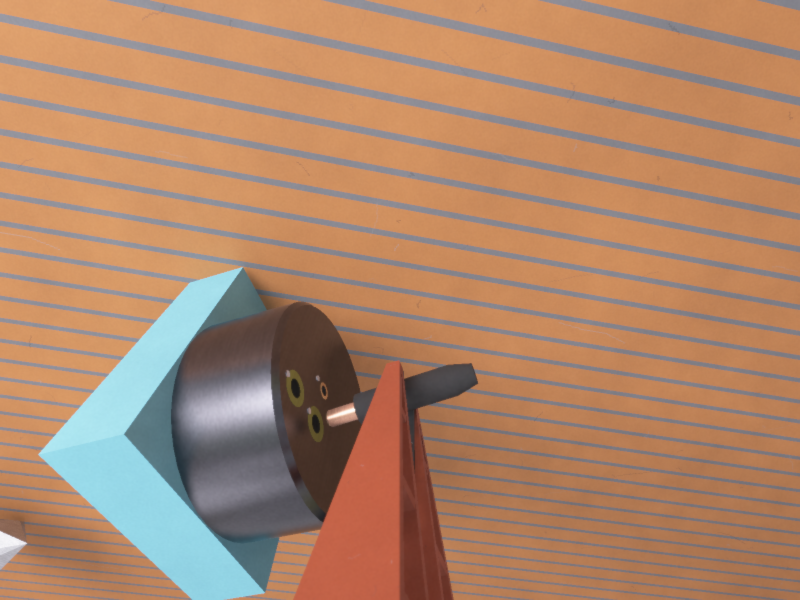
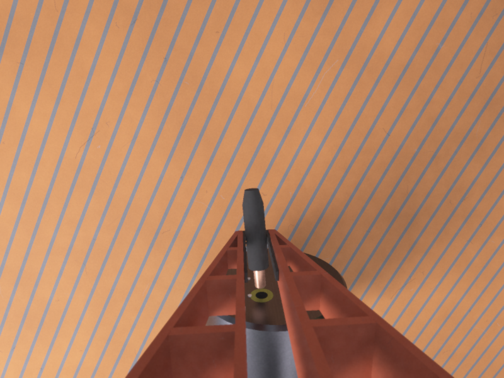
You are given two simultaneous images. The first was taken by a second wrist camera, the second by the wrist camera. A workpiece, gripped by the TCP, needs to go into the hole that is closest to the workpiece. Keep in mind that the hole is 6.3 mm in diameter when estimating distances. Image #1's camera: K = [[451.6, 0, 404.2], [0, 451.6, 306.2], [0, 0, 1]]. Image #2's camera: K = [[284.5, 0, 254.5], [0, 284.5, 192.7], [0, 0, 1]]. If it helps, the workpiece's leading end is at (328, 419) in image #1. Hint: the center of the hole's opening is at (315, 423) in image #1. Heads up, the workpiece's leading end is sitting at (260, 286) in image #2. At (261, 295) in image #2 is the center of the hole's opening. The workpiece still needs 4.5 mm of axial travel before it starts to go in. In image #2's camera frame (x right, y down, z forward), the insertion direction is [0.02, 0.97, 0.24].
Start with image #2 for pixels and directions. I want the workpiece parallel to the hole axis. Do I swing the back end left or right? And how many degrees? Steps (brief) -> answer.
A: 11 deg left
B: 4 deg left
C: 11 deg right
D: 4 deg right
Tip at (260, 286)
30 mm back along its center line: (255, 229)
If it were straight, that would be at (259, 230)
The difference has a component of 4.1 px left
At about 2.11 px/mm, that's 4.1 / 2.11 = 1.9 mm
Its back end leans asin(1.9 / 30) = 4° that way, so its tip points right
=> D
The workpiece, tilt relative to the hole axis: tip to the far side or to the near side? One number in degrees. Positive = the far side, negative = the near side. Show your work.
Tip at (260, 286)
30 mm back along its center line: (255, 229)
If it were straight, that would be at (259, 230)
The difference has a component of 1.0 px to the far side
At about 0.77 px/mm, that's 1.0 / 0.77 = 1.3 mm
Its back end leans asin(1.3 / 30) = 2° that way, so its tip points to the near side
=> -2
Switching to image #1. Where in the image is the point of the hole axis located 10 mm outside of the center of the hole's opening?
(344, 417)
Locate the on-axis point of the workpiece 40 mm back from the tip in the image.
(445, 382)
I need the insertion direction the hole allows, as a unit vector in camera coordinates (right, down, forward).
[-0.95, 0.25, 0.16]
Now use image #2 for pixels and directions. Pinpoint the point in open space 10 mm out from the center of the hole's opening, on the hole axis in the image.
(261, 277)
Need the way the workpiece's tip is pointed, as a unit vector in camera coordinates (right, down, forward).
[0.09, 0.98, 0.20]
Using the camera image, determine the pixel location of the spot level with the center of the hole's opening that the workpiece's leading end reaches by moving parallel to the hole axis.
(260, 294)
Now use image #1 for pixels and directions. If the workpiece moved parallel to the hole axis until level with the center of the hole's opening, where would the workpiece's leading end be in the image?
(315, 422)
